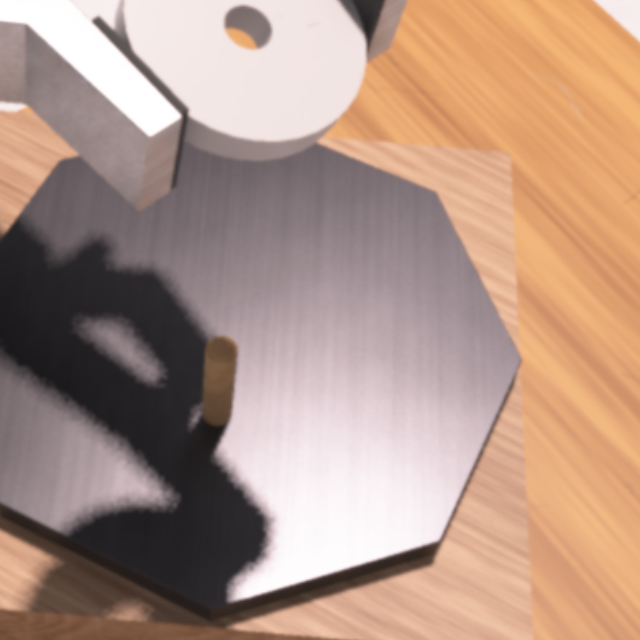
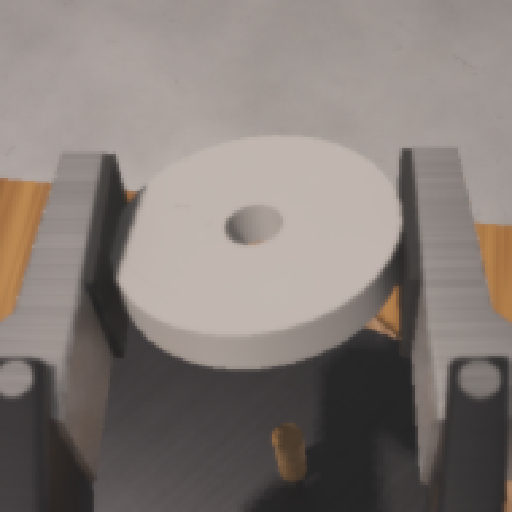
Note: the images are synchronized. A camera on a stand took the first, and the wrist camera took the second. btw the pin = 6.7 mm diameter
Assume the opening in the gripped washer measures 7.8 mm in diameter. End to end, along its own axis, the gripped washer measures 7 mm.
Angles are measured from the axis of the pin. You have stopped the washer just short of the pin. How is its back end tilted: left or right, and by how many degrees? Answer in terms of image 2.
Left, 3°
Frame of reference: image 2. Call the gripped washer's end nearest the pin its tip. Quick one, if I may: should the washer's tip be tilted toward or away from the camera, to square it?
Away
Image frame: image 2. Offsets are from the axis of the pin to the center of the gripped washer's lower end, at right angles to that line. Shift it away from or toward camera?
Away
